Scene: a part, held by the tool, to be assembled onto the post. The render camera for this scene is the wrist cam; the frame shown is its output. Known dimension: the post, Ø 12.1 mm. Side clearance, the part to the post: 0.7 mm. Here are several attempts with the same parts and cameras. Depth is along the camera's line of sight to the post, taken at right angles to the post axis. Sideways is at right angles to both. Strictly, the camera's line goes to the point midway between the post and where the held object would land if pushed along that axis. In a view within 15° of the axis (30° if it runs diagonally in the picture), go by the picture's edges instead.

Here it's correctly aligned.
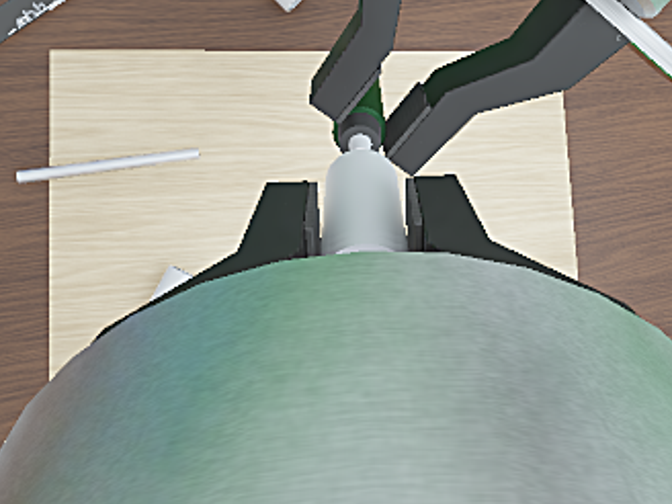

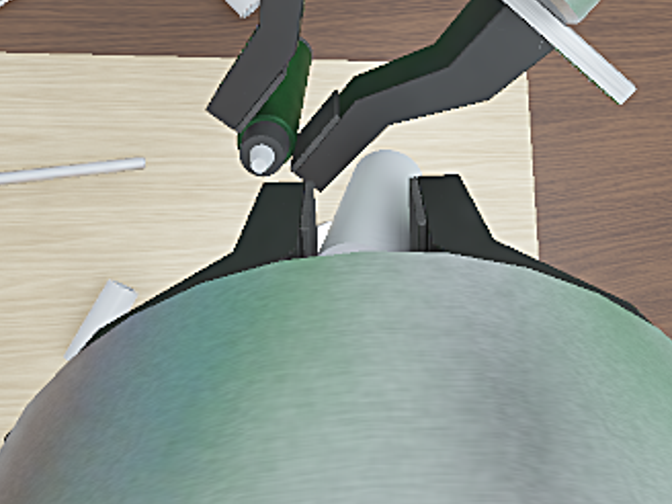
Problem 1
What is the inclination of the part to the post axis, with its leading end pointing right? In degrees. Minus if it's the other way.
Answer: 11
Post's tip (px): (259, 165)
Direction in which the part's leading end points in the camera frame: [0.15, -0.37, 0.92]
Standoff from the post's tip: 2.9 mm

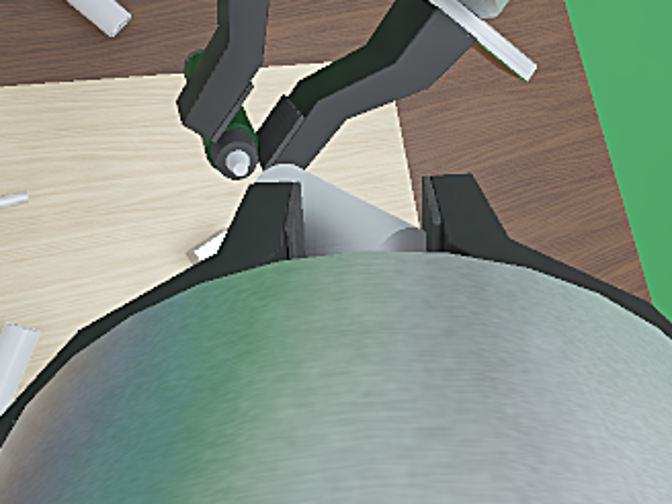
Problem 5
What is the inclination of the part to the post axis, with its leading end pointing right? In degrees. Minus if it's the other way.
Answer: -21
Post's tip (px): (240, 169)
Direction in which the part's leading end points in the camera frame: [-0.64, -0.25, 0.73]
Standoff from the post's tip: 24.6 mm

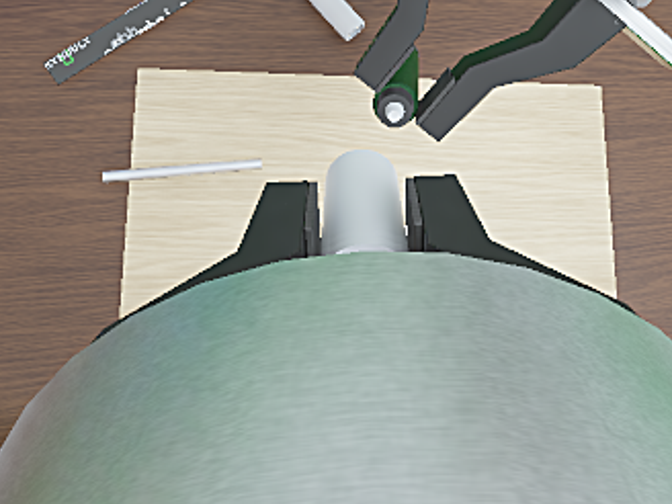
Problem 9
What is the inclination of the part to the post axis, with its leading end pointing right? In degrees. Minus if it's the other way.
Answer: -6
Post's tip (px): (393, 116)
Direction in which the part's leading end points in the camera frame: [-0.04, -0.38, 0.93]
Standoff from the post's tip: 51.7 mm

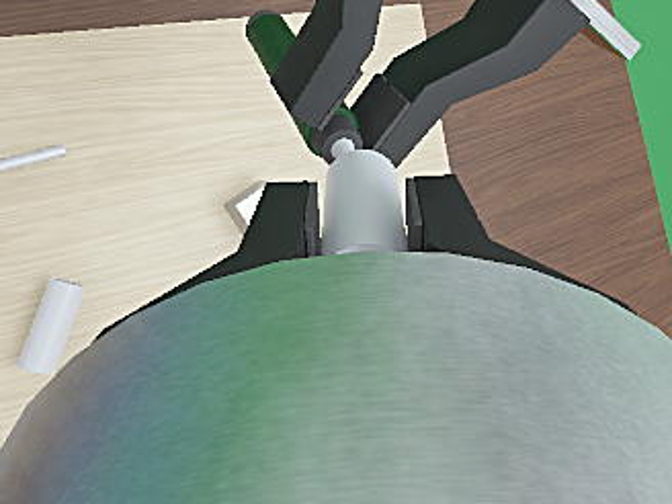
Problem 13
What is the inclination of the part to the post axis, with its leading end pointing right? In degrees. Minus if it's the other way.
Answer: 13
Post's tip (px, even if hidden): (349, 159)
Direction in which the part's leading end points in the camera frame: [-0.04, -0.38, 0.93]
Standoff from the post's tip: 9.8 mm

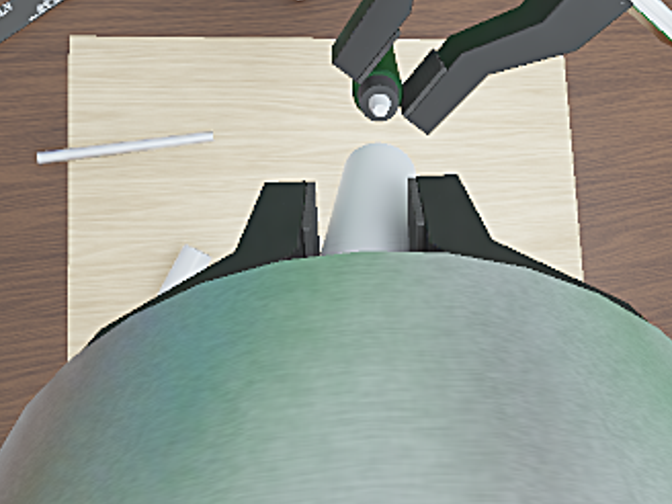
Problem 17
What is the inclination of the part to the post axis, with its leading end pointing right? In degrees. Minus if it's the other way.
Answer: 8
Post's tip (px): (380, 110)
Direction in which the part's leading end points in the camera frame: [0.09, -0.44, 0.89]
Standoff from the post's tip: 31.1 mm

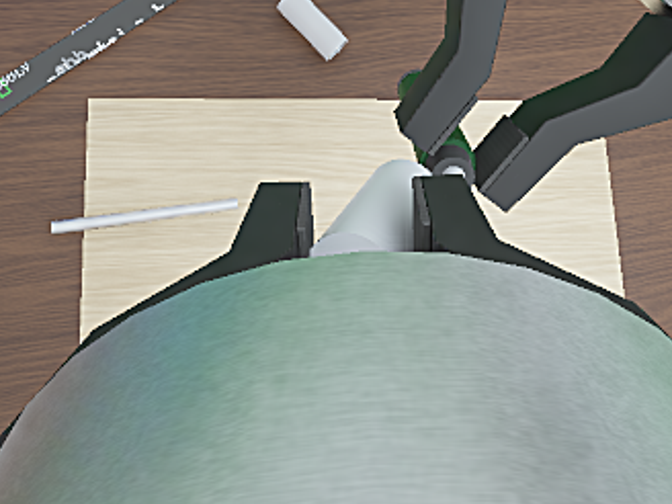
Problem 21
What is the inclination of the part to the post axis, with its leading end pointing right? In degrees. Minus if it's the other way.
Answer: 17
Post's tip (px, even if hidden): (456, 186)
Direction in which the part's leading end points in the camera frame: [0.26, -0.28, 0.92]
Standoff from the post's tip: 3.6 mm

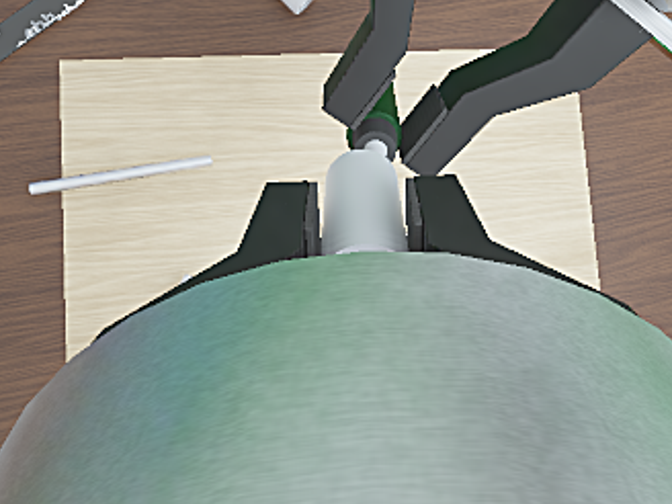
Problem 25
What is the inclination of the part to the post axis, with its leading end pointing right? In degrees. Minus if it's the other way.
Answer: 0
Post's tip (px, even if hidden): (376, 160)
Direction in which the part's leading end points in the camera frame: [-0.04, -0.38, 0.93]
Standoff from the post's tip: 11.0 mm
